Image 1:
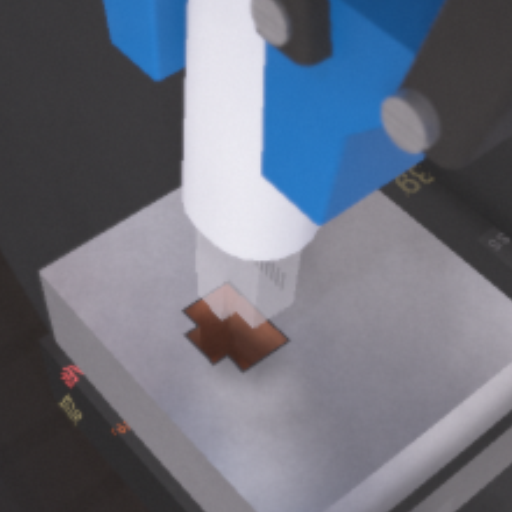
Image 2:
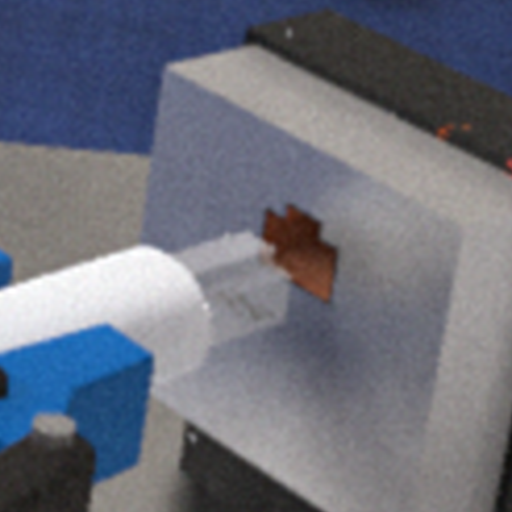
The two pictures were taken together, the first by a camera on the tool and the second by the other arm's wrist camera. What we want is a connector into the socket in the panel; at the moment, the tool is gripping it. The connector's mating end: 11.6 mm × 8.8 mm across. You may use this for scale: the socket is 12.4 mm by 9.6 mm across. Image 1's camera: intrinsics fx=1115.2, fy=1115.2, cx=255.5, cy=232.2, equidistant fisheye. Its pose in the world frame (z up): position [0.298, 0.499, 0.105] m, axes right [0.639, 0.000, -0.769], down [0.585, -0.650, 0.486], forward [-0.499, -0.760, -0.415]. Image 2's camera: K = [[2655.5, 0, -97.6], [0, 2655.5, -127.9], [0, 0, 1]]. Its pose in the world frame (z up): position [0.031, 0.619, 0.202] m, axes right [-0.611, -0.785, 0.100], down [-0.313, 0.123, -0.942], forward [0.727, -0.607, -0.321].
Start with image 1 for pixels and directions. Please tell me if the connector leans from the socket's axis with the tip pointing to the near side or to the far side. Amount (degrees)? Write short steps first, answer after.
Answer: If it were straight, the connector would be seen about 38° from end-on
It's seen about 38° from end-on
Its rear end leans 38 - 38 = 0°
Answer: 0°
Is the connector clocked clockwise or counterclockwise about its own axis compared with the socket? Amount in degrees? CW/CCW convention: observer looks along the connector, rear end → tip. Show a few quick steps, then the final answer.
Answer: Across its tip, its midline runs from (216, 304) to (270, 271)
Matched to the socket, that would run from (216, 304) to (270, 271)
So it's rolled about 0°
Answer: 0°
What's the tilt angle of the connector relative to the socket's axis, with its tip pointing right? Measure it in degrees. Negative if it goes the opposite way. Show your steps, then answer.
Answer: Tip at (243, 287)
30 mm back along its center line: (259, 115)
If it were straight, that would be at (241, 116)
The difference has a component of 18.4 px right
At about 9.34 px/mm, that's 18.4 / 9.34 = 2.0 mm
Its rear end leans asin(2.0 / 30) = 4° that way, so its tip points left
Answer: -4
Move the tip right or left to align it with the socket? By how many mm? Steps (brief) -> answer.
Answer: Tip at (243, 287), socket at (235, 325)
Gap along the axis ≈ 6.9 mm
Pushed straight in, it lands at (244, 319)
Its miss has a component of 8.7 px right
Scale that way ≈ 7.59 px/mm
Offset = 8.7 / 7.59 = 1.1 mm
Answer: 1.1 mm left
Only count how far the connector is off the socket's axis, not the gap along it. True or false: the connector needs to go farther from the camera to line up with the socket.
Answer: False
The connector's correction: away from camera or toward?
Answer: Toward the camera.
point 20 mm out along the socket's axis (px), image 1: (233, 226)
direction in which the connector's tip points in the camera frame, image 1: [-0.07, 0.65, 0.76]
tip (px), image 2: (257, 277)
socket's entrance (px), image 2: (297, 255)
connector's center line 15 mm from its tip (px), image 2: (167, 307)
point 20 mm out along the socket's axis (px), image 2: (184, 290)
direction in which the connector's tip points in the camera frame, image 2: [0.81, -0.16, 0.56]
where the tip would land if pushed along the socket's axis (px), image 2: (296, 266)
